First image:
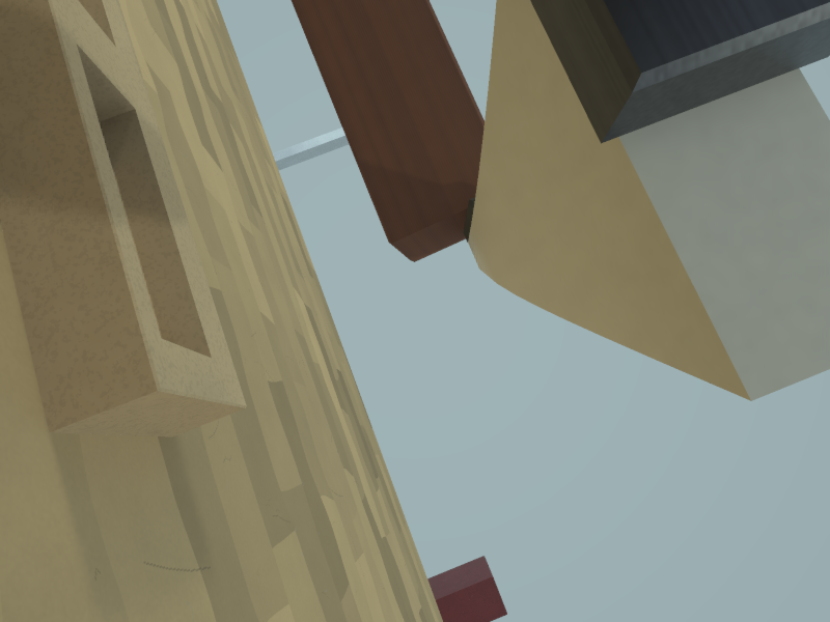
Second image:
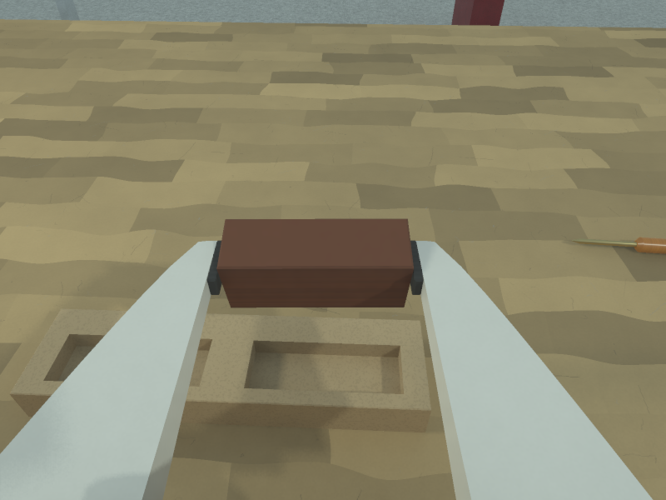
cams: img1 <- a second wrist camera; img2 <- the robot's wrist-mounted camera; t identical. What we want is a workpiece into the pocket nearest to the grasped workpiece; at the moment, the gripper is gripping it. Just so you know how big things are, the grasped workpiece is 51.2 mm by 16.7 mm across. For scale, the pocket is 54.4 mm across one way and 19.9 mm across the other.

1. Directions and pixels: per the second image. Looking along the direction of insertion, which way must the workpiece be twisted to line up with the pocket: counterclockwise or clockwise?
clockwise

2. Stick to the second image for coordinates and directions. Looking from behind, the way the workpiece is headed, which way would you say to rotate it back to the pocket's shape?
Clockwise.

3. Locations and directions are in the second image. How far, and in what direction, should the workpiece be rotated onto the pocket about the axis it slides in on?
2 degrees clockwise

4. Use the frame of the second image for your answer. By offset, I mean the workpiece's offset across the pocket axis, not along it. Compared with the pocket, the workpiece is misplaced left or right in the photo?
Left

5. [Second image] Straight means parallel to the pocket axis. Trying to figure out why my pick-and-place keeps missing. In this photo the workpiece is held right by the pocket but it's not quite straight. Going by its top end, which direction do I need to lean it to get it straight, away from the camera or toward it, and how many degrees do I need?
Away from the camera, 12°

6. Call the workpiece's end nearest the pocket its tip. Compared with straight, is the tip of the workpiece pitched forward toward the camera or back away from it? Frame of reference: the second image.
The tip is pitched back away from the camera.

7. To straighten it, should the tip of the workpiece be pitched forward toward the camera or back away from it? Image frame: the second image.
The tip should be pitched forward toward the camera.

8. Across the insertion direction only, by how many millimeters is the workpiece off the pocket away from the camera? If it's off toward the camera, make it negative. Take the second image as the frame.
+3.7 mm

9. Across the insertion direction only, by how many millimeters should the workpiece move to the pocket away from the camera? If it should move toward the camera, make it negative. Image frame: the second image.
-3.7 mm

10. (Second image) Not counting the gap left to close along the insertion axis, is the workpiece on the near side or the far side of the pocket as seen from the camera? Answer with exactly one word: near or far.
far
